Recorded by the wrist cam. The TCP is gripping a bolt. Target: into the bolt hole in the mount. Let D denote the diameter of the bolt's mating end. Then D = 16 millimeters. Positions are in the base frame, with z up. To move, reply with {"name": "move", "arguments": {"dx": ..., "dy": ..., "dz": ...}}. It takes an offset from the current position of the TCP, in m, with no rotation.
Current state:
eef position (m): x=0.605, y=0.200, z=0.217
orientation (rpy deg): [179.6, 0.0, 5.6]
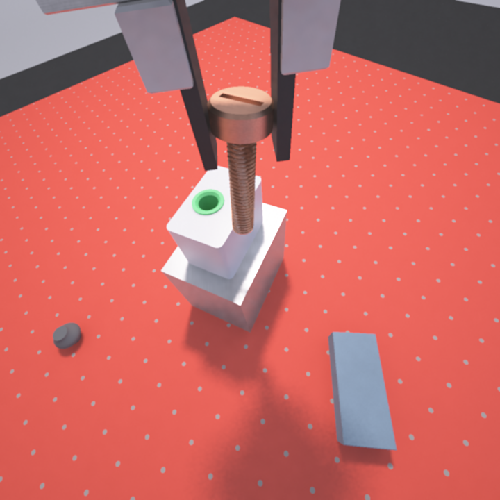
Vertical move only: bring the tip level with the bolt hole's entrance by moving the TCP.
{"name": "move", "arguments": {"dx": 0.000, "dy": 0.000, "dz": -0.001}}
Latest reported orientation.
[179.6, 0.0, 5.6]
